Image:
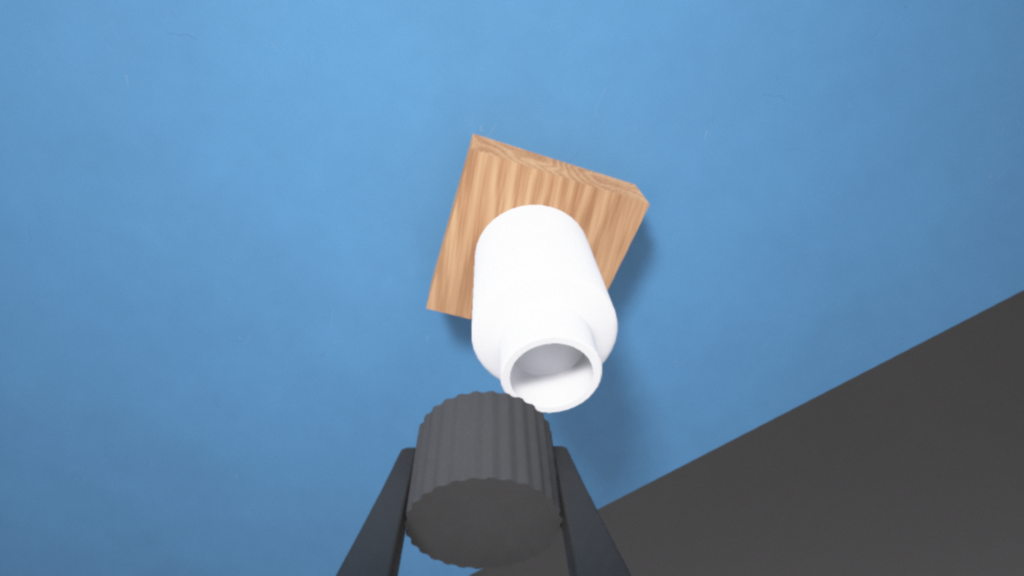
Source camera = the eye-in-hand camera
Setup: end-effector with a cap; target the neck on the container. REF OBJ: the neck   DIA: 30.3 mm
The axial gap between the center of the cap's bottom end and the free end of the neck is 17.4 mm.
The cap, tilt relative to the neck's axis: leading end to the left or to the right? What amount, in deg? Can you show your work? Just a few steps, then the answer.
Leading end at (485, 439)
20 mm back along its center line: (484, 506)
If it were straight, that would be at (484, 504)
The difference has a component of 0.7 px to the left
At about 4.22 px/mm, that's 0.7 / 4.22 = 0.2 mm
Its back end leans asin(0.2 / 20) = 1° that way, so its leading end points to the right
=> Right, 1 degree

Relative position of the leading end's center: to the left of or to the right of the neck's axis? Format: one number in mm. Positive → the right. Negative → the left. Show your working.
Leading end at (485, 439), neck at (551, 376)
Gap along the axis ≈ 17.4 mm
Pushed straight on, it lands at (485, 394)
Its miss has a component of 67.4 px to the left
Scale that way ≈ 3.35 px/mm
Offset = 67.4 / 3.35 = 20.1 mm
=> -20.1

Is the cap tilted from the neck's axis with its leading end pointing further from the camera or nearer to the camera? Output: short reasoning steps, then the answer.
If it were straight, the cap would be seen about 48° from end-on
It's seen about 50° from end-on
Its back end leans 50 - 48 = 2° further from the camera, so its leading end points nearer to the camera
=> Nearer

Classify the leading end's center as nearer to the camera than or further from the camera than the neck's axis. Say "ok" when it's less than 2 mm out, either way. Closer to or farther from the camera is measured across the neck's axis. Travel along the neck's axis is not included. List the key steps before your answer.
Leading end at (485, 439), neck at (551, 376)
Gap along the axis ≈ 17.4 mm
Pushed straight on, it lands at (485, 394)
Its miss has a component of 12.5 px further from the camera
Scale that way ≈ 2.52 px/mm
Offset = 12.5 / 2.52 = 5.0 mm
=> Further
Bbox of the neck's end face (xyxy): [502, 337, 600, 412]
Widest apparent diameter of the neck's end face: 98 px
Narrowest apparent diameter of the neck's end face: 74 px
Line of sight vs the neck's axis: 42 degrees
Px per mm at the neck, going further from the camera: 2.6
